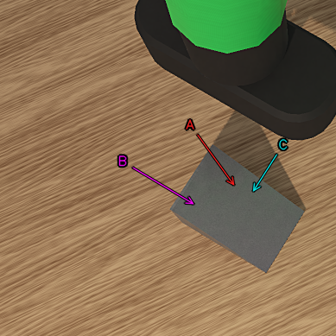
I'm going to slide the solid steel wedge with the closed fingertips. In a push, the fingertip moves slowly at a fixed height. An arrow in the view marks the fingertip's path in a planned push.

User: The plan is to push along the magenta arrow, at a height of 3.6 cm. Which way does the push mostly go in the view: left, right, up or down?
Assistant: right

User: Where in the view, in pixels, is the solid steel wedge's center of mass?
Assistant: (228, 205)

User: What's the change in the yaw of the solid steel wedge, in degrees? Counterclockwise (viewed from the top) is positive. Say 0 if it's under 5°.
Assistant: 11
